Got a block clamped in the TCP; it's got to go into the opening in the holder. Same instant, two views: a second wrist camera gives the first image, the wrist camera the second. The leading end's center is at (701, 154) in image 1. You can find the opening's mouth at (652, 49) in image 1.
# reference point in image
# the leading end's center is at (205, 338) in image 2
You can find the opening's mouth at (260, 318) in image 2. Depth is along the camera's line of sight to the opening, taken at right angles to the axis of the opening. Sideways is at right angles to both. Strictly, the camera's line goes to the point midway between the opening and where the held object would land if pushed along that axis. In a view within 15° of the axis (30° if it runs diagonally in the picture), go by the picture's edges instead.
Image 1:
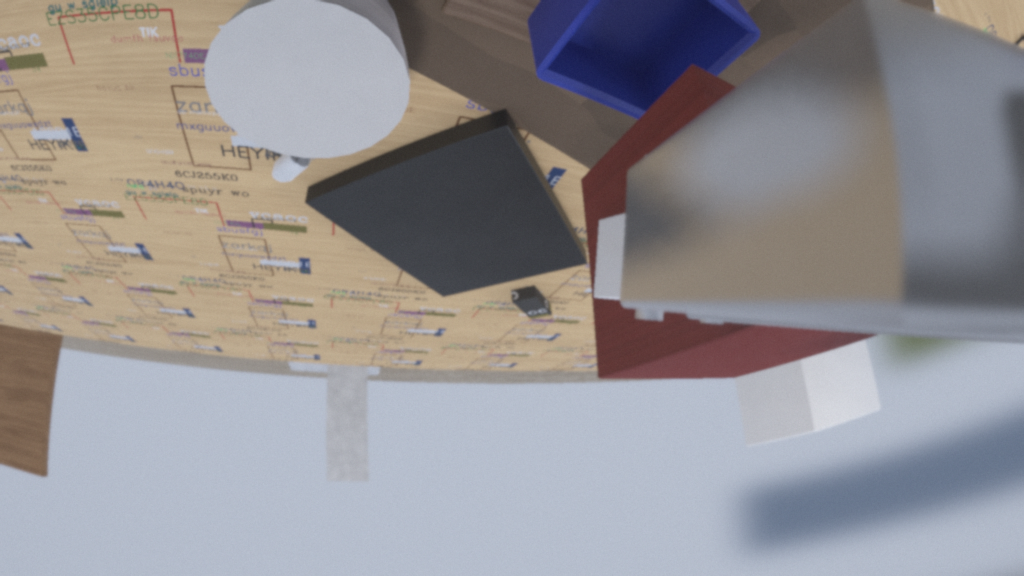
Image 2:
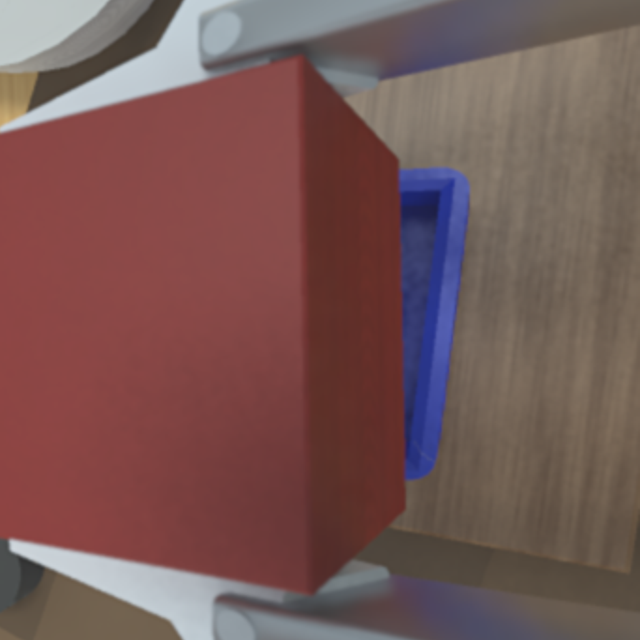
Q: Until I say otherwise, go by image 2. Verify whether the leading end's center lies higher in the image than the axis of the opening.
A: No
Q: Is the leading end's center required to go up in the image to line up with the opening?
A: Yes
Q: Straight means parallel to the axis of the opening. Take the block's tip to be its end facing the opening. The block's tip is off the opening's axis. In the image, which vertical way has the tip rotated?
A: Down
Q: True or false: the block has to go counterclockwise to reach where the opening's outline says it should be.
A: False.
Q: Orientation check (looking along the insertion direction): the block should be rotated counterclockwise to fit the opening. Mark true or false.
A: False
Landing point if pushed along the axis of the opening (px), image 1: (659, 53)
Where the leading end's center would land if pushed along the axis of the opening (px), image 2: (258, 334)
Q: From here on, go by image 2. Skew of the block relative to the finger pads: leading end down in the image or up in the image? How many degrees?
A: Down, 1°
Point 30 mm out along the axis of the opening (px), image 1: (676, 104)
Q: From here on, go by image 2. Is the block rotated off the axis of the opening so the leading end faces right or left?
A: Right
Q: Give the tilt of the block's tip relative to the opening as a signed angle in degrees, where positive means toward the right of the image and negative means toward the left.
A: +4°
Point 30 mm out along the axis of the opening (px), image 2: (231, 319)
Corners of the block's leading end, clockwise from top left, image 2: (57, 213), (399, 159), (406, 509), (60, 472)
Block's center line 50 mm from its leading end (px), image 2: (89, 335)
